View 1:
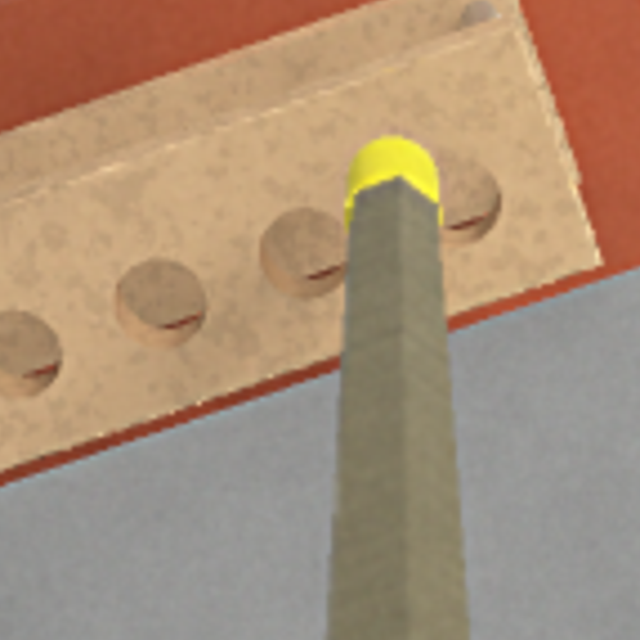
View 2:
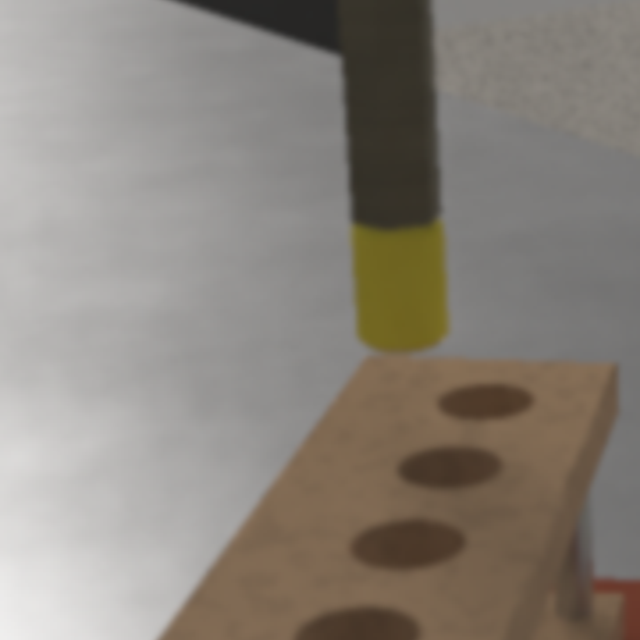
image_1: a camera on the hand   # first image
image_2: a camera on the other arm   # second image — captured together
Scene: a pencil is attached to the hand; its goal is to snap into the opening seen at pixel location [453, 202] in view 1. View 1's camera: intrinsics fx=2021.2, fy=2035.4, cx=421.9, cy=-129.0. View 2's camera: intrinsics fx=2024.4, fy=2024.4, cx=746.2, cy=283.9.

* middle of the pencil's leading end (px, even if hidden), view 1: (392, 178)
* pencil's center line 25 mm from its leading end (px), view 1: (392, 252)
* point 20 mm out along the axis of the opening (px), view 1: (457, 260)
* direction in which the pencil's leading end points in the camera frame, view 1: [-0.02, -0.16, 0.99]
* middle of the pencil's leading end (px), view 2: (403, 341)
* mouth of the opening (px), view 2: (485, 401)
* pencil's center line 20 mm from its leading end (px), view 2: (394, 174)
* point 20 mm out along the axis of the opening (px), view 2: (479, 242)
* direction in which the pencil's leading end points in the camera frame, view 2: [0.00, 0.95, 0.31]
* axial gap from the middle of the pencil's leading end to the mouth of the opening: 9 mm
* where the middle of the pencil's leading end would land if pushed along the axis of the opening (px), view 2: (407, 415)
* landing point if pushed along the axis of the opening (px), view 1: (392, 154)
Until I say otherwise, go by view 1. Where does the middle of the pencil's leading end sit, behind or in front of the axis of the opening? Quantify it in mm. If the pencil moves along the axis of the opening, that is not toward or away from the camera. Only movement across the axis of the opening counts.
6 mm in front
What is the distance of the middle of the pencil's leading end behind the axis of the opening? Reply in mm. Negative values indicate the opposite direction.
-6
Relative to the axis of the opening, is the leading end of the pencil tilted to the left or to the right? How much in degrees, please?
0.7 deg left
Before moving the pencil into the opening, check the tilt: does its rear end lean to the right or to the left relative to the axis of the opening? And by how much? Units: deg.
0.7 deg right
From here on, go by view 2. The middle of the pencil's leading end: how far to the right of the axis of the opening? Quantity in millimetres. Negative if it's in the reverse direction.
-9
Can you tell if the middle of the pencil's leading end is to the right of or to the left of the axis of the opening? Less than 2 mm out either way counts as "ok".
left
